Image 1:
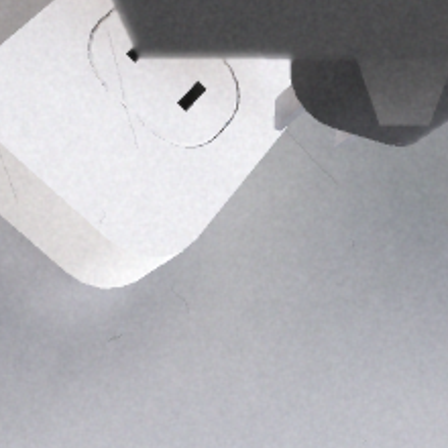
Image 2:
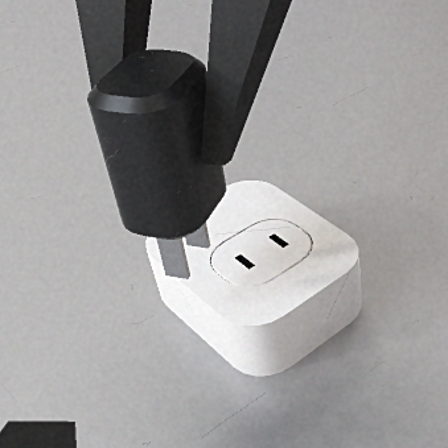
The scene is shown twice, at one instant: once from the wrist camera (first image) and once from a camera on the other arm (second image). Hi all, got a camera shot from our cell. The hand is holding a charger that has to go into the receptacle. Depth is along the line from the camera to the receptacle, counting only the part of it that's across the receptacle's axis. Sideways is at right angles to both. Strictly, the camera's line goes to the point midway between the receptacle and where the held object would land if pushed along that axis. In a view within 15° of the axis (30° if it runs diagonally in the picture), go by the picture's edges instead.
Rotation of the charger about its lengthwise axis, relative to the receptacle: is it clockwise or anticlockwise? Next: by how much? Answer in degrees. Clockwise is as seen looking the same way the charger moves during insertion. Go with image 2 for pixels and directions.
anticlockwise, 31°
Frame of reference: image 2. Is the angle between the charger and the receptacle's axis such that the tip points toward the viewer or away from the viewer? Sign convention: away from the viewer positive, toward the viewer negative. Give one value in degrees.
-2
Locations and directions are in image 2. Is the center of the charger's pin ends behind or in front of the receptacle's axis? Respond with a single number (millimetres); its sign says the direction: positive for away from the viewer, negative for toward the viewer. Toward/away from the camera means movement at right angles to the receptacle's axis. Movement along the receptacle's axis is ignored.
-14.3
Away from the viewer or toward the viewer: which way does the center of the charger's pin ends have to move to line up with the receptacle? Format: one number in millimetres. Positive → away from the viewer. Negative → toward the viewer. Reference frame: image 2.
14.3
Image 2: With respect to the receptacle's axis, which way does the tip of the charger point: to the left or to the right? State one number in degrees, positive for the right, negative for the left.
-1
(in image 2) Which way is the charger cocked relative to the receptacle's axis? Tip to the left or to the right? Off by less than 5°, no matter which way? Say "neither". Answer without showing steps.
neither
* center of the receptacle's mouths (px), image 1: (167, 72)
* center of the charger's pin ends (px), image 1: (308, 124)
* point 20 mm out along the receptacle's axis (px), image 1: (215, 23)
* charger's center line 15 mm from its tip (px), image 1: (350, 90)
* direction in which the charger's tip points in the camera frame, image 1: [-0.53, 0.31, 0.79]
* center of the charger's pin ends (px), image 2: (188, 261)
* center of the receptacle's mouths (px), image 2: (261, 251)
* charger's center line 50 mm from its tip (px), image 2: (150, 91)
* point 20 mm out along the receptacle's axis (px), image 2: (252, 198)
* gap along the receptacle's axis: 14.6 mm
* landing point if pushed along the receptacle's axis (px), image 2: (199, 299)
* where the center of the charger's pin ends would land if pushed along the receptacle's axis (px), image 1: (269, 152)
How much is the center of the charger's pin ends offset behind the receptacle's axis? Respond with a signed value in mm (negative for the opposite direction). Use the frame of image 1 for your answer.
5.8
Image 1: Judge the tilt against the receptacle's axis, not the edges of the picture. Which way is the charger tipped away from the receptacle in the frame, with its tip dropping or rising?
dropping
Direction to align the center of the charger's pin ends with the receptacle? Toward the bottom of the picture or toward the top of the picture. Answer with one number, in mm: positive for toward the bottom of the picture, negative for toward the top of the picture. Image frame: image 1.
-24.0
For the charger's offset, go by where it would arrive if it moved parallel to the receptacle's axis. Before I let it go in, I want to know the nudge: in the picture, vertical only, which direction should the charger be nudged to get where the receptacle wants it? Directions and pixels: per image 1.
Up
